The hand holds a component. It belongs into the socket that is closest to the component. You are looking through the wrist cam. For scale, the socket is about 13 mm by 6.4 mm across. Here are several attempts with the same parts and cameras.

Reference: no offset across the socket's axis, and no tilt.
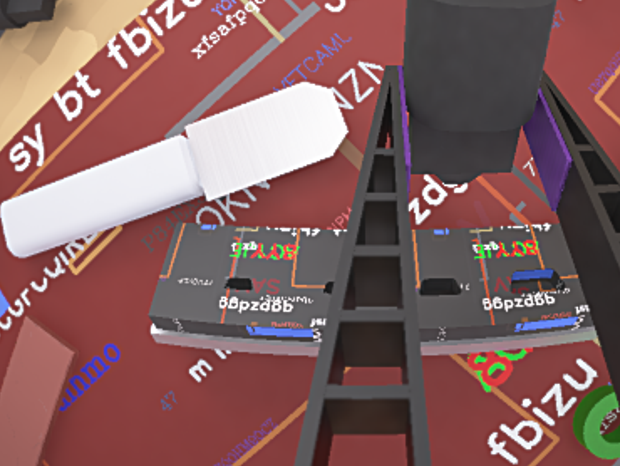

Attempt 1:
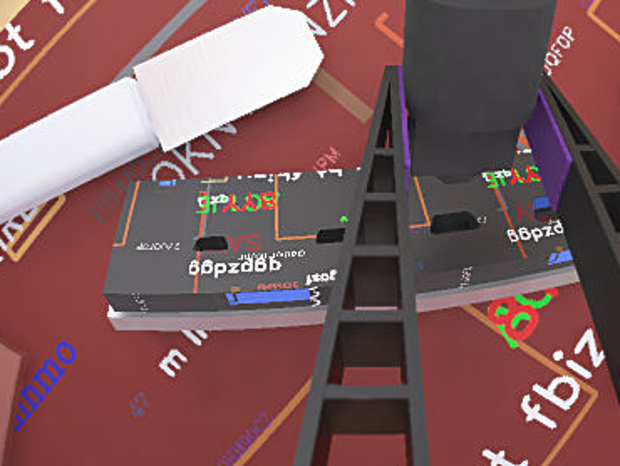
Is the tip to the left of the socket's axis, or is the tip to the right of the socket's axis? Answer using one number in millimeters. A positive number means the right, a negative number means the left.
-1.3

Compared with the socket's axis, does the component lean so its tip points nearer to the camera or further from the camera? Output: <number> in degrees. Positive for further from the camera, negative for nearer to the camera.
0

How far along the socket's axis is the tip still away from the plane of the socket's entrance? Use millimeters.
11.9 mm

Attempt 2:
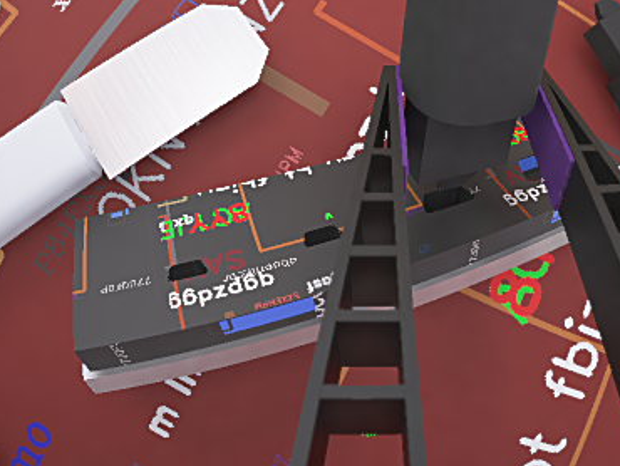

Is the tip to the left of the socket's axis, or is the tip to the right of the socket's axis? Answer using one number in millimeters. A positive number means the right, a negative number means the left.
0.4

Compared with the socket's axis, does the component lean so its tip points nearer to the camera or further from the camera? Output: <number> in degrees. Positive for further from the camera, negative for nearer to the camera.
-4

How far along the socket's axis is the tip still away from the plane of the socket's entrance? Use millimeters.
1.3 mm

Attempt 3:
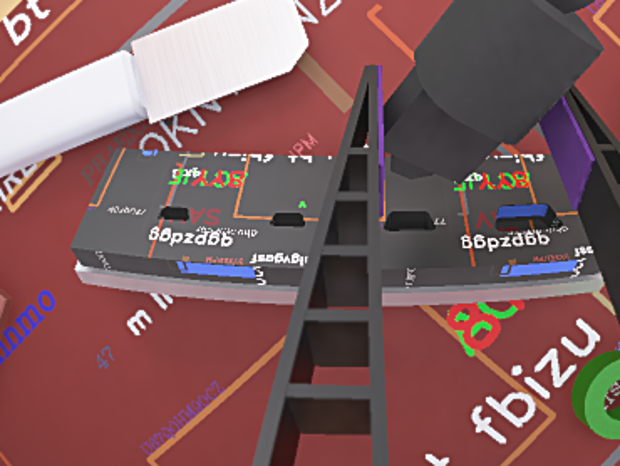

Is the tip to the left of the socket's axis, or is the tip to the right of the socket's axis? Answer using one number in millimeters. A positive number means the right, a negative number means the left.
-2.9

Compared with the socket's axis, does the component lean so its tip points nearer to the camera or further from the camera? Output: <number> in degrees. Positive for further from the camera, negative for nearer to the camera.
-7

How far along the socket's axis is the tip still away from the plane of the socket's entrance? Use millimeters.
14.7 mm

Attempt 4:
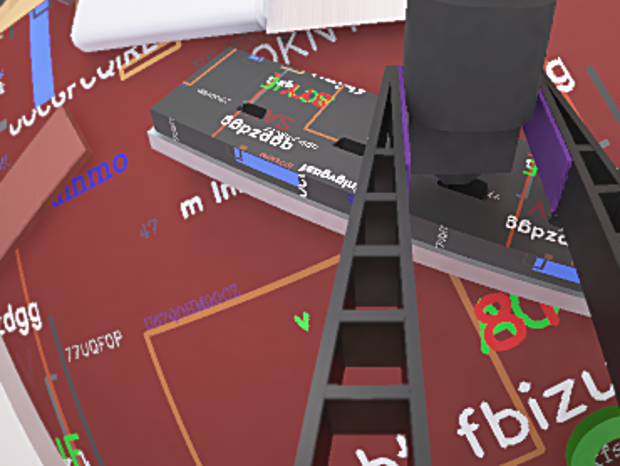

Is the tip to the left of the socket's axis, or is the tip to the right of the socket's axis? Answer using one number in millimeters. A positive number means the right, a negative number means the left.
-2.5

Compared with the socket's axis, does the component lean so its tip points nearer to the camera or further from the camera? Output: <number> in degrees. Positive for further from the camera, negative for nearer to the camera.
-1

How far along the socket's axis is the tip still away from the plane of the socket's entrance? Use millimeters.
0.3 mm

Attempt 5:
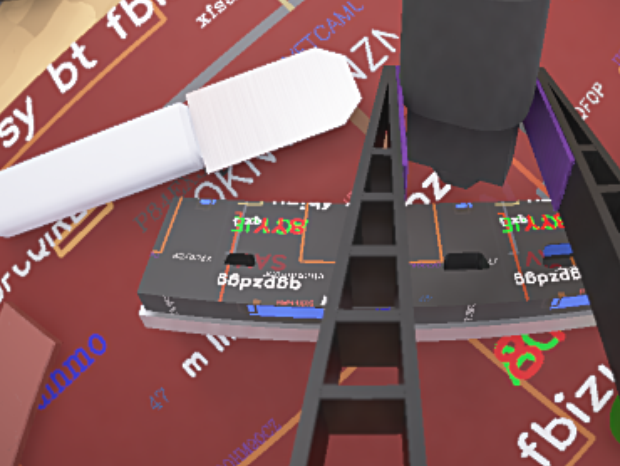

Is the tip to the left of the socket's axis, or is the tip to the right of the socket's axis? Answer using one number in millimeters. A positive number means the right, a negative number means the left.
-5.2

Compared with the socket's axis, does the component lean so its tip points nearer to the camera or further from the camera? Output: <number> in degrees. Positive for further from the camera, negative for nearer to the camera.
0

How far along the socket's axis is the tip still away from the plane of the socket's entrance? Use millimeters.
26.9 mm

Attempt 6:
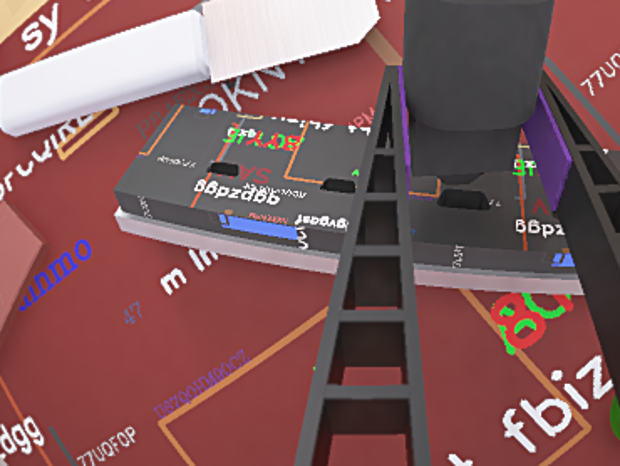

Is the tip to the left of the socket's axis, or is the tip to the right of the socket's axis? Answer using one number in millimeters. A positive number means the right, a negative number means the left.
-2.3

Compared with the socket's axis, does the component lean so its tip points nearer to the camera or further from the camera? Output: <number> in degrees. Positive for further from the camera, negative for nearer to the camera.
-1

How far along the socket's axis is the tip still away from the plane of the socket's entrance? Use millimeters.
2.7 mm
